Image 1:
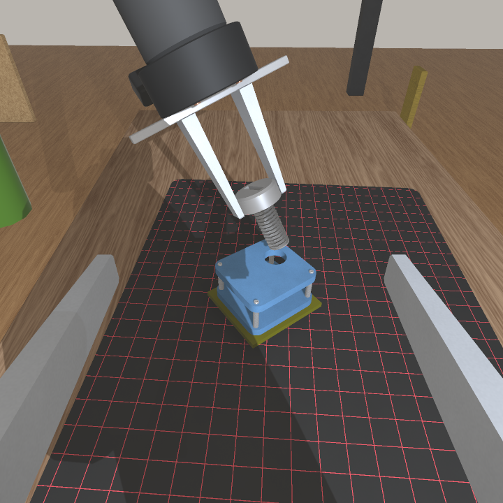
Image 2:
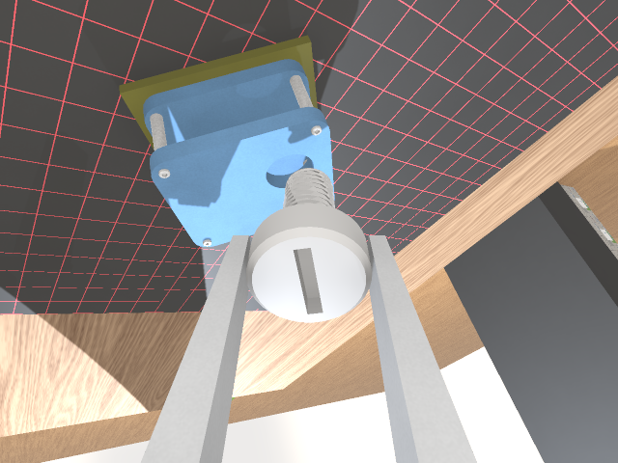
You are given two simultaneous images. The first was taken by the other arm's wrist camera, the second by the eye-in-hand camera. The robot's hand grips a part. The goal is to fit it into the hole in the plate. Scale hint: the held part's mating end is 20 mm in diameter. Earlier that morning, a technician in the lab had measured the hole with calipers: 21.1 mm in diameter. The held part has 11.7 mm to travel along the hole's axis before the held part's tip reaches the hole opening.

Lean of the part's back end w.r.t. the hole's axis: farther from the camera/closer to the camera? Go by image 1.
Farther
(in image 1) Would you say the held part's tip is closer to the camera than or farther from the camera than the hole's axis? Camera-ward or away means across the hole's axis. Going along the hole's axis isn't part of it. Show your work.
Image 1: leading end at (279, 244), hole at (275, 256)
Image 2: leading end at (309, 188), hole at (290, 171)
Let g be the gap along the axis, d the offset away from image 1's camera, and s the offset to the right in image 1
s ≈ 3.1 mm
In image 1 it looks 11.5 mm out along the axis: 0.75 g + 0.66 d = 11.5
In image 2 it looks 8.8 mm out along the axis: 0.78 g - 0.43 d + 0.46 s = 8.8
Solving: g = 11.7 mm, d = 4.1 mm
So: Farther
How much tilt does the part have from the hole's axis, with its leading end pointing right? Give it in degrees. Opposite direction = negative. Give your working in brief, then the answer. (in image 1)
Leading end at (279, 244)
50 mm back along its center line: (257, 195)
If it were straight, that would be at (283, 196)
The difference has a component of 26.7 px left
At about 1.21 px/mm, that's 26.7 / 1.21 = 22.1 mm
Its back end leans asin(22.1 / 50) = 26° that way, so its leading end points right
So: 26
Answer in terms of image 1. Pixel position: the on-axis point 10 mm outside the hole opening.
(275, 248)
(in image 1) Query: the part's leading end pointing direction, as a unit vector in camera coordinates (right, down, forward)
[0.41, 0.81, 0.43]
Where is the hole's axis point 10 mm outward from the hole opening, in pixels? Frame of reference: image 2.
(296, 189)
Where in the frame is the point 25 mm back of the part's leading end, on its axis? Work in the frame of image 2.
(309, 222)
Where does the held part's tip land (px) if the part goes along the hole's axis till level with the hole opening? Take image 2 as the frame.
(301, 167)
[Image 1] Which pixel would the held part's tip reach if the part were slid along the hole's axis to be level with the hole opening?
(278, 254)
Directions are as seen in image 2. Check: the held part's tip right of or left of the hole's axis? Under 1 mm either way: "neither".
Right
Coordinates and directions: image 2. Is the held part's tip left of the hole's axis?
No
